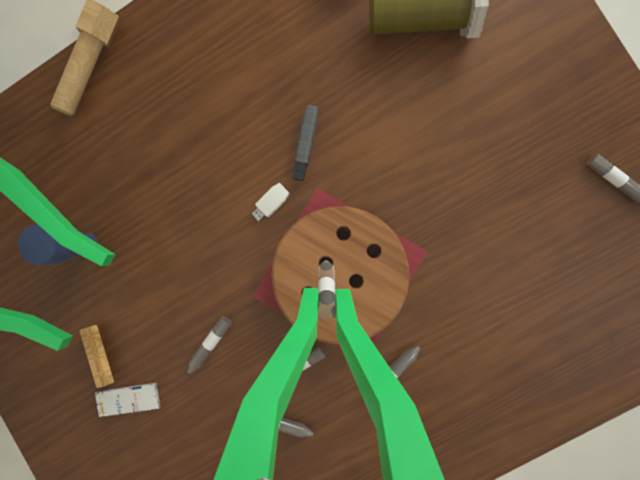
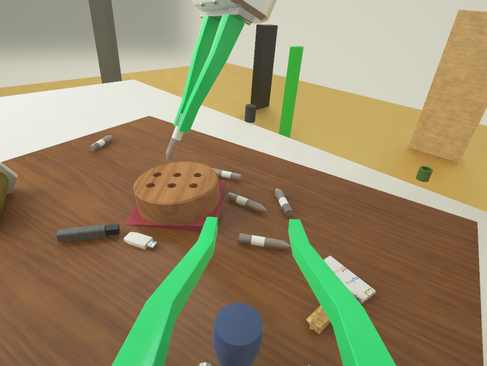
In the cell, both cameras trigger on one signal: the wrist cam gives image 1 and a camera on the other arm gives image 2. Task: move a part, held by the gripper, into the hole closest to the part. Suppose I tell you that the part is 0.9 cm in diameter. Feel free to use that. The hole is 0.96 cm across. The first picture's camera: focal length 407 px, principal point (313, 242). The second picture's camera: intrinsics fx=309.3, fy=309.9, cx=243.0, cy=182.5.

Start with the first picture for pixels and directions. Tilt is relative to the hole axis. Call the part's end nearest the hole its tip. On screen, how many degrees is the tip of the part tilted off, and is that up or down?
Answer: 29°, up
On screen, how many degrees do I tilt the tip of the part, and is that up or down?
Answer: 29°, down
